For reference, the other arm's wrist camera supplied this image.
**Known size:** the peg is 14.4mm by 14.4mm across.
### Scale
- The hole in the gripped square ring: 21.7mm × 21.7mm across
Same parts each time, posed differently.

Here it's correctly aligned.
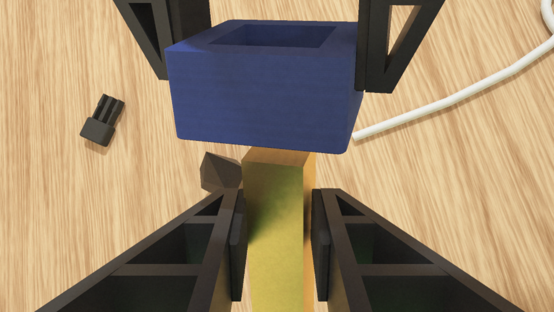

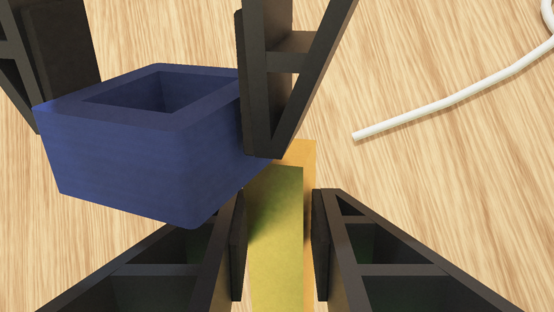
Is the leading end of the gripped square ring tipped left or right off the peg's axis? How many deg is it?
right, 2°
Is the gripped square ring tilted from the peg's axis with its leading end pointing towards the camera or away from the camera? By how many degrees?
towards, 1°
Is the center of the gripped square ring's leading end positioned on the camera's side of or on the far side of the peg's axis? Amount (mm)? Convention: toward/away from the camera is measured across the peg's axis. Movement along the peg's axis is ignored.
camera's side, 7.1 mm
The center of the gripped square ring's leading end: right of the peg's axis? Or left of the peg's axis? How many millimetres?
left, 22.8 mm
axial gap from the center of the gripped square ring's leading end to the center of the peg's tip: 0.8 mm

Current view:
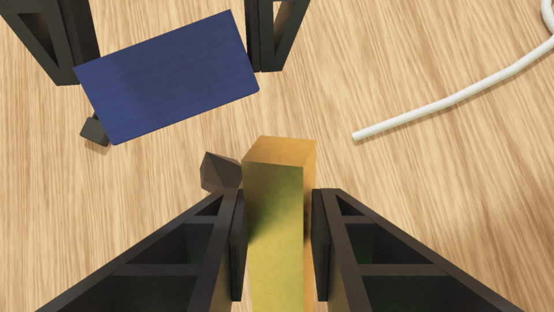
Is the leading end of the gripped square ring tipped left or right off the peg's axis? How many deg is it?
right, 17°
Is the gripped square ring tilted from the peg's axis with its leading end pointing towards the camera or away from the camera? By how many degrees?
towards, 9°
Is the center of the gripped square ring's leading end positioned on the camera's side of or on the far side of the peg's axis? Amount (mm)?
far side, 14.8 mm
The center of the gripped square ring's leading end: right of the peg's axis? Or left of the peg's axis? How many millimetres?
left, 20.5 mm
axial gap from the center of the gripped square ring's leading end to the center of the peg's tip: 7.4 mm

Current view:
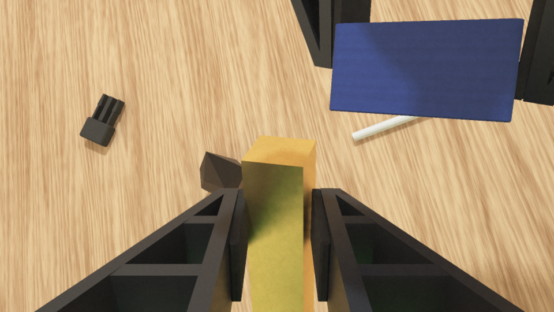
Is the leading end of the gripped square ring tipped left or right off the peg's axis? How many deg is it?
left, 2°
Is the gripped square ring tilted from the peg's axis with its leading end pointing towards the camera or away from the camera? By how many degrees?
towards, 20°
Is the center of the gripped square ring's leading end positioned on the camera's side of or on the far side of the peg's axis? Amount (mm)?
far side, 6.5 mm
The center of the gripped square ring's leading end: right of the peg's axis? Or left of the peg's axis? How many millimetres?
right, 32.6 mm
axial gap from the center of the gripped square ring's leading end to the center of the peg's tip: 7.2 mm

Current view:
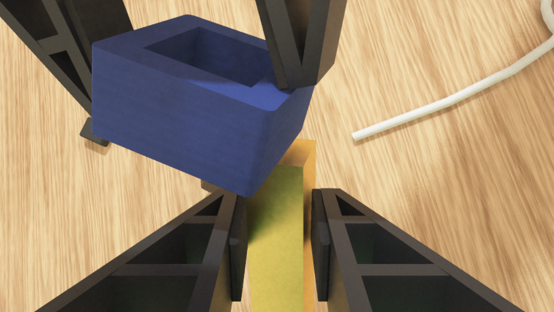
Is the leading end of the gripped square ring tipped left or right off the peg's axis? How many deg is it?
left, 14°
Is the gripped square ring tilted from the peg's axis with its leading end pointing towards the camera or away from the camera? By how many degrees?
away, 6°
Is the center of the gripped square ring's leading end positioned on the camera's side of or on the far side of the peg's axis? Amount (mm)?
camera's side, 2.8 mm
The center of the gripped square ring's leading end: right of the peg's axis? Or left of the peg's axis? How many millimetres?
left, 15.8 mm
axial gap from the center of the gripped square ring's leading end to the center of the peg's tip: 7.1 mm

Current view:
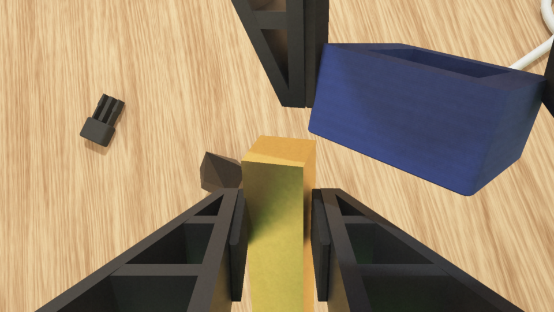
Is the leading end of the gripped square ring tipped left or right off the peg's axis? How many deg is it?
left, 9°
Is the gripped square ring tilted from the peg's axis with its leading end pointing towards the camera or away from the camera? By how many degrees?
towards, 6°
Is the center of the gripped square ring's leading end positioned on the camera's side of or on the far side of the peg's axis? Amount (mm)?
camera's side, 3.3 mm
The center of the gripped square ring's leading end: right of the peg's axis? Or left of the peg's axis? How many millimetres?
right, 30.0 mm
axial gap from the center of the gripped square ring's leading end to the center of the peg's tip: 4.3 mm

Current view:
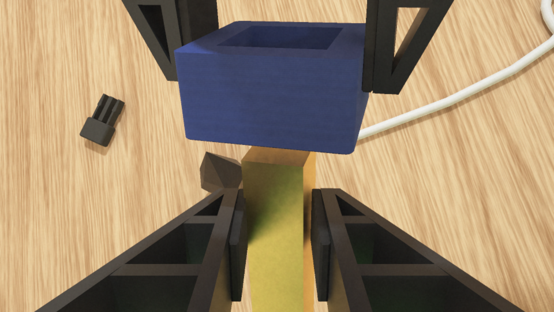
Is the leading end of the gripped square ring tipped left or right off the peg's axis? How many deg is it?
0°
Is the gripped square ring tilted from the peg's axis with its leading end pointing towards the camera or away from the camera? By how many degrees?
0°
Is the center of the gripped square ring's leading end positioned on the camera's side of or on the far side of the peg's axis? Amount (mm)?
far side, 0.8 mm
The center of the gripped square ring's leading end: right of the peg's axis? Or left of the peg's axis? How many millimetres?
right, 1.6 mm
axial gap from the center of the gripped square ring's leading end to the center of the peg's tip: 8.2 mm

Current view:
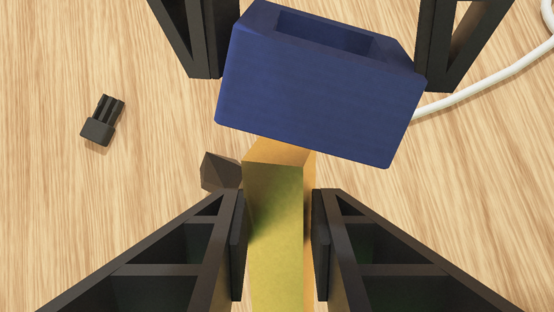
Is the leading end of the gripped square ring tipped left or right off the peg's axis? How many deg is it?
left, 16°
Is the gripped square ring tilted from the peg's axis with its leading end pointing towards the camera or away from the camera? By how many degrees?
away, 2°
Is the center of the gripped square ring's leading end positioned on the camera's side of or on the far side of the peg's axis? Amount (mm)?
camera's side, 1.7 mm
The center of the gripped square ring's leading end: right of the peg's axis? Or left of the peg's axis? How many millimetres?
right, 5.6 mm
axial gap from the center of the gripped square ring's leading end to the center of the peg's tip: 9.8 mm
